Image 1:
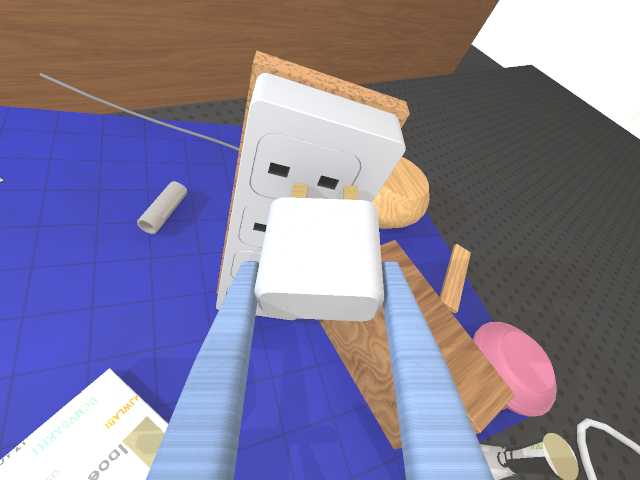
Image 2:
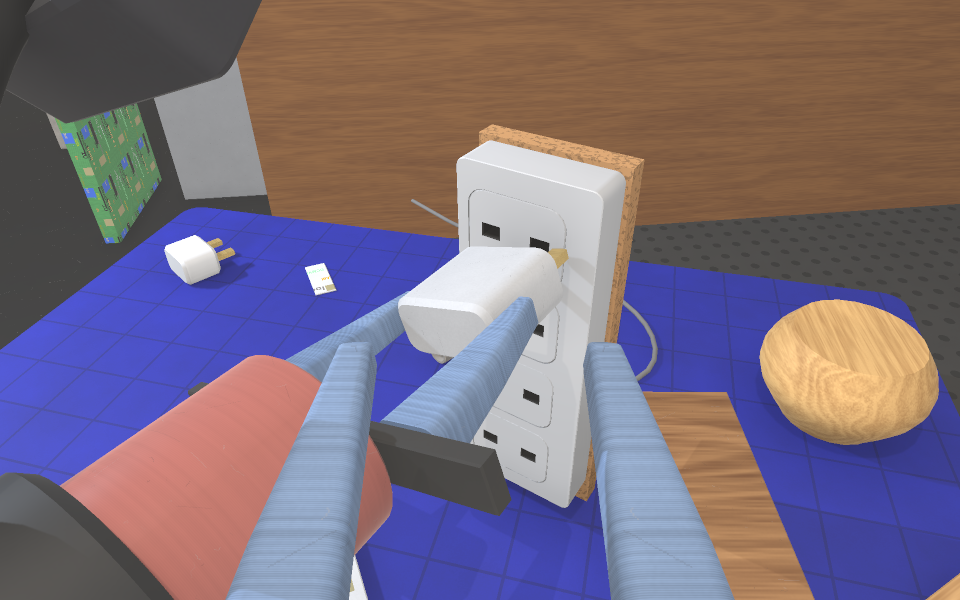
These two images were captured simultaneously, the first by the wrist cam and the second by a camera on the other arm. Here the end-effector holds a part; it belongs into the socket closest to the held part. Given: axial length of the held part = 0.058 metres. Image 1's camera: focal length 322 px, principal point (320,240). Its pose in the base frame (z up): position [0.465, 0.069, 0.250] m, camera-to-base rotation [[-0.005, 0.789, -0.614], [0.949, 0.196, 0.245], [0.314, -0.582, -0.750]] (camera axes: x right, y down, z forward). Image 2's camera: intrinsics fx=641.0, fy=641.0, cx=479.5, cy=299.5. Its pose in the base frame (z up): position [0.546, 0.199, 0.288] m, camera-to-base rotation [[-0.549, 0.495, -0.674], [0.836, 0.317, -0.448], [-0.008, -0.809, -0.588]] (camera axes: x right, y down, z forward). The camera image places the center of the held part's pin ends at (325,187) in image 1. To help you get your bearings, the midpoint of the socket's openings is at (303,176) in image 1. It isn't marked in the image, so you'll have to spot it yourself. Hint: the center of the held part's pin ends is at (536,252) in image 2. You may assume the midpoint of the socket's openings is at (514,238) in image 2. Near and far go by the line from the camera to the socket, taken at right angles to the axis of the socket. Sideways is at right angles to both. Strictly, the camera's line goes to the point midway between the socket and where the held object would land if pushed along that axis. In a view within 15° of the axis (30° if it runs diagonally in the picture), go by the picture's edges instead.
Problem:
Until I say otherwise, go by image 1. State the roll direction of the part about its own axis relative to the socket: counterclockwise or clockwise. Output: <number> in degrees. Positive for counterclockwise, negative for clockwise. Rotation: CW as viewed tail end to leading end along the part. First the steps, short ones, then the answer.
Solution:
Across its leading end, its midline runs from (293,186) to (357,188)
Matched to the socket, that would run from (294,178) to (354,195)
So it's rolled about 18° counterclockwise
Final answer: 18

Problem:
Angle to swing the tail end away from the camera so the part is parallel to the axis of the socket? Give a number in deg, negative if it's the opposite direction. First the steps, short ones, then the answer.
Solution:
If it were straight, the part would be seen about 43° from end-on
It's seen about 44° from end-on
Its tail end leans 44 - 43 = 1° away from the camera, so its leading end points toward the camera
Final answer: -1

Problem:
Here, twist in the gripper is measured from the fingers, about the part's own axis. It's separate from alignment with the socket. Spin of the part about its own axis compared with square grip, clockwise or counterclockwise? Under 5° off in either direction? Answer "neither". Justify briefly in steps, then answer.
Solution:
Across its leading end, its midline runs from (293,186) to (357,188)
Square in the fingers, that would run from (293,186) to (357,188)
So it's rolled about 0°
Final answer: neither

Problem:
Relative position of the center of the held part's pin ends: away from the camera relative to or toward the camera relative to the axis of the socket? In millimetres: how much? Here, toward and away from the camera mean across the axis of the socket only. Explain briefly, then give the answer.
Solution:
Image 1: leading end at (325,187), socket at (303,176)
Image 2: leading end at (536,252), socket at (514,238)
Let g be the gap along the axis, d the offset away from image 1's camera, and s the offset to the right in image 1
s ≈ 9.5 mm
In image 1 it looks 4.0 mm out along the axis: 0.66 g + 0.75 d - 0.04 s = 4.0
In image 2 it looks 9.4 mm across the axis (down is positive): 0.84 d + 0.55 s = 9.4
Solving: g = 1.0 mm, d = 5.0 mm
Final answer: Away, 5.0 mm

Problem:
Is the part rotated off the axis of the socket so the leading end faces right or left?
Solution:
Right

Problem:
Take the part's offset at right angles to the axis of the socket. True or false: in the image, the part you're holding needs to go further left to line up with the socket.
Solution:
True

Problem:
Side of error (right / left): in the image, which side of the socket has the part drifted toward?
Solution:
Right
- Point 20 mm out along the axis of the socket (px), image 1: (302,210)
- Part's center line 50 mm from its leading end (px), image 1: (319,287)
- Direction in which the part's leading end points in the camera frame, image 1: [0.05, -0.80, 0.60]
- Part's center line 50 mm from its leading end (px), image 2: (459,320)
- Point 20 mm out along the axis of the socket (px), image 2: (486,262)
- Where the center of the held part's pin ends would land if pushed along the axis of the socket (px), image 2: (537,251)
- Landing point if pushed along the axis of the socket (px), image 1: (325,185)

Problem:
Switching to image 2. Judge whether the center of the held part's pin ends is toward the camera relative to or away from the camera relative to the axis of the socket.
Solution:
Toward

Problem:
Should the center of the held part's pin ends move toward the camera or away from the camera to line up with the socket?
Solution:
Away

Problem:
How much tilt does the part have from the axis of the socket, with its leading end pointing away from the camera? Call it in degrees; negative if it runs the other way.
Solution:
-3

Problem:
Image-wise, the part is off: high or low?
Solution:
Low
